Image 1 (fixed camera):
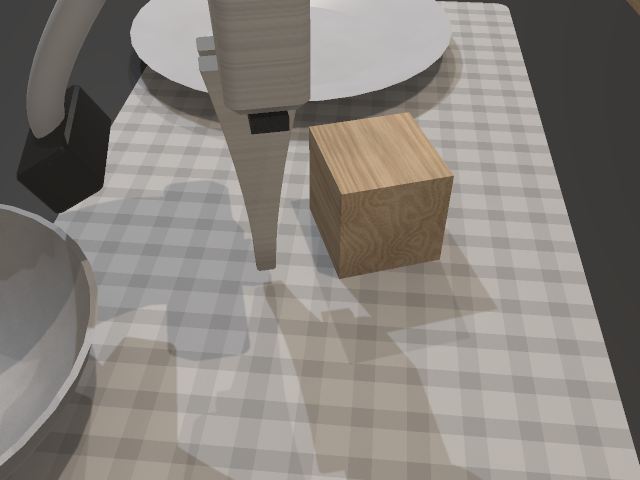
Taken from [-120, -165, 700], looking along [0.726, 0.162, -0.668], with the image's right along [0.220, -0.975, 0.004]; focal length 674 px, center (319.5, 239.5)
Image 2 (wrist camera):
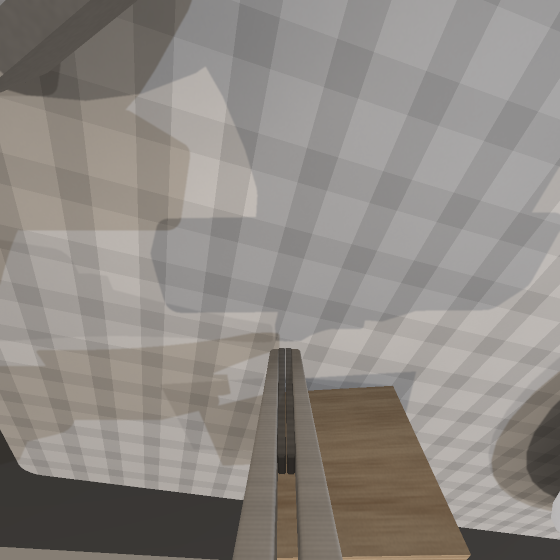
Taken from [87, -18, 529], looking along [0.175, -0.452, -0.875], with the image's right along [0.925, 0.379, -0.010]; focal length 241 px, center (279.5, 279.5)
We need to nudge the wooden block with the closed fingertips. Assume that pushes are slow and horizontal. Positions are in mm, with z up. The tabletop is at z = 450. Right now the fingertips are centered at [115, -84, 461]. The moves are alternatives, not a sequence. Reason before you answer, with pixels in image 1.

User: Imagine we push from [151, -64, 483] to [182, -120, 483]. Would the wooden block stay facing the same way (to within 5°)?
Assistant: Center of mass: [374, 193]
Path: [245, 182] to [360, 163]
Looking along the push, its line passes 22 mm left of the center of mass.
Pushing on the left turns it clockwise.
Answer: No.

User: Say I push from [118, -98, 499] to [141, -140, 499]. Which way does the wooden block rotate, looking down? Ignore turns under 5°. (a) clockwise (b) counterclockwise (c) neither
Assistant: Center of mass: [374, 193]
Path: [291, 206] to [387, 189]
Looking along the push, its line passes 24 mm right of the center of mass.
Pushing on the right turns it counterclockwise.
Answer: b

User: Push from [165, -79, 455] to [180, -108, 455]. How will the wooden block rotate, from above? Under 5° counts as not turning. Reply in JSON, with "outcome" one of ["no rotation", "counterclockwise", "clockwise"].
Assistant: Center of mass: [374, 193]
Path: [281, 210] to [336, 201]
Looking along the push, its line passes 26 mm left of the center of mass.
Pushing on the left turns it clockwise.
Answer: {"outcome": "clockwise"}

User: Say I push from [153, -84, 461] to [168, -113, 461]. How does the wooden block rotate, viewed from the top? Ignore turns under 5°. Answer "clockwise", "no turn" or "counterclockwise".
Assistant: Center of mass: [374, 193]
Path: [284, 217] to [341, 207]
Looking along the push, its line passes 13 mm left of the center of mass.
Pushing on the left turns it clockwise.
Answer: clockwise

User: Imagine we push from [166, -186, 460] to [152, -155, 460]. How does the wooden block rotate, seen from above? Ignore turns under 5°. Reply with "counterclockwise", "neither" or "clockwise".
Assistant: Center of mass: [374, 193]
Path: [472, 231] to [412, 239]
Looking along the push, its line passes 20 mm left of the center of mass.
Pushing on the left turns it clockwise.
Answer: clockwise

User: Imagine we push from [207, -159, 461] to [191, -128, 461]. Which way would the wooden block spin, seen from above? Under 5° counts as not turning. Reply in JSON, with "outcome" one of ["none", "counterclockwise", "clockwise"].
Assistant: Center of mass: [374, 193]
Path: [430, 178] to [374, 187]
Looking along the push, its line passes 26 mm right of the center of mass.
Pushing on the right turns it counterclockwise.
Answer: {"outcome": "counterclockwise"}
